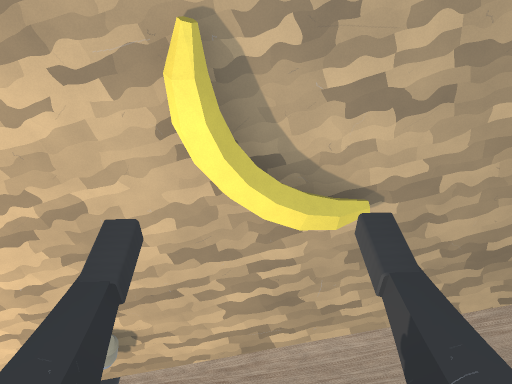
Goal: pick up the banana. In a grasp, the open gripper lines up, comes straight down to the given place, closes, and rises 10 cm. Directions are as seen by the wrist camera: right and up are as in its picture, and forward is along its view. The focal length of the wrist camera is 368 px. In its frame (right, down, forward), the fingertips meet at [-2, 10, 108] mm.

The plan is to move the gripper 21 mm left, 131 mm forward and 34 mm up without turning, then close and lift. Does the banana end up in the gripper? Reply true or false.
false

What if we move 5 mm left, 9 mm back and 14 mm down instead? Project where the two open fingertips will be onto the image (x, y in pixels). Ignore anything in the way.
[115, 284] and [347, 277]

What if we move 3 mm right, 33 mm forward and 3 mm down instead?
[177, 228] and [341, 224]
